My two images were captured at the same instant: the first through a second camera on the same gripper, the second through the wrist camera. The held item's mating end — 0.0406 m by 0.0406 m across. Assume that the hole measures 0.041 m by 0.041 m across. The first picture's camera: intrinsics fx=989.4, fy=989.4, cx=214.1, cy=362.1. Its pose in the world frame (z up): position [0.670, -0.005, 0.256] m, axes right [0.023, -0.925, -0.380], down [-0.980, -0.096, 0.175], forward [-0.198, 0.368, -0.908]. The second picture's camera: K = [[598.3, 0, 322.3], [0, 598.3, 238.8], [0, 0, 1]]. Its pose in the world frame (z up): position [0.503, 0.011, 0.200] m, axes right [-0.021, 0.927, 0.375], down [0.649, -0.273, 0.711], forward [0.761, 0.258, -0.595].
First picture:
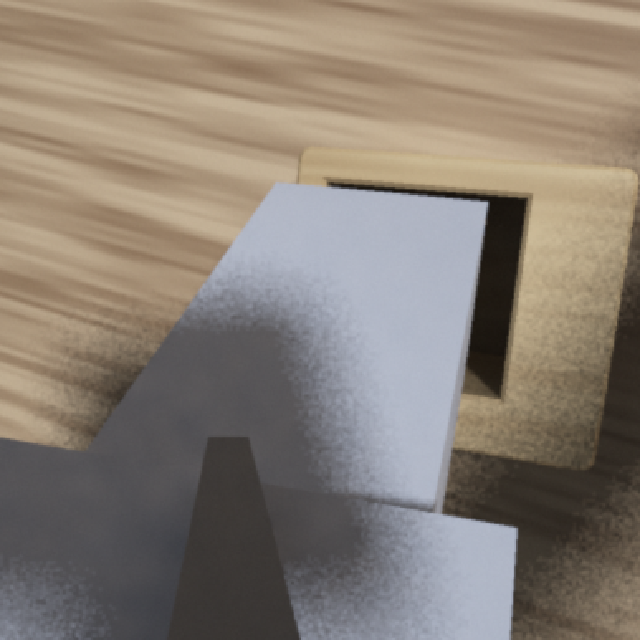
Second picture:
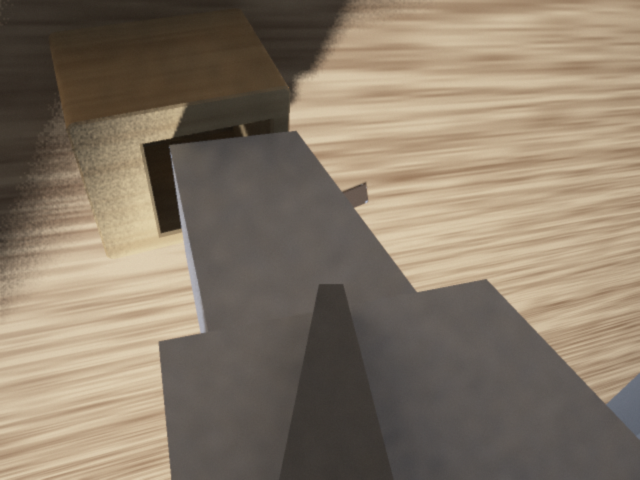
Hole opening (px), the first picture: [411, 289]
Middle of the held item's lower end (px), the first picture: [371, 287]
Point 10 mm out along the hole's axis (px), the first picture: [401, 294]
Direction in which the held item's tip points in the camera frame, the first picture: [0.29, -0.49, 0.82]
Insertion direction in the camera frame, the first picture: [0.38, -0.17, 0.91]
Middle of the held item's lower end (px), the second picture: [239, 195]
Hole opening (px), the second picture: [213, 180]
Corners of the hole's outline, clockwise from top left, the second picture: [143, 145], [271, 121], [271, 209], [161, 235]
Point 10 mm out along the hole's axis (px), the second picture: [221, 200]
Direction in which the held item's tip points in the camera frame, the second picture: [-0.29, -0.48, 0.83]
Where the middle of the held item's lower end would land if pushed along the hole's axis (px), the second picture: [232, 178]
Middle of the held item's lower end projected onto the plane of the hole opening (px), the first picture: [381, 282]
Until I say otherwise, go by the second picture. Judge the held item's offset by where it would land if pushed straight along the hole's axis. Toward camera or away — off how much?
2.1 mm away from the camera.
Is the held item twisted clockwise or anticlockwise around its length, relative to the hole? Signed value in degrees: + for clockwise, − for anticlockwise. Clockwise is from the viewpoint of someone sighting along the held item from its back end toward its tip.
2
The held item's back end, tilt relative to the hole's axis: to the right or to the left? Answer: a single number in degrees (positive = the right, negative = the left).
-1
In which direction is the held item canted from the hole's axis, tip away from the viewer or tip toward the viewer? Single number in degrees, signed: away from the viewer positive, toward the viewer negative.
19
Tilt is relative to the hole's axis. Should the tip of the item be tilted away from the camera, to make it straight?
No
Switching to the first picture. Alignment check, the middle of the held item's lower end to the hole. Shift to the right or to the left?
Right
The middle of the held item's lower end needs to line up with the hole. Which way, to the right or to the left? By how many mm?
Right, 6.3 mm
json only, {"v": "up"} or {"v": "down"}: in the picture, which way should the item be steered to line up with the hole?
{"v": "down"}
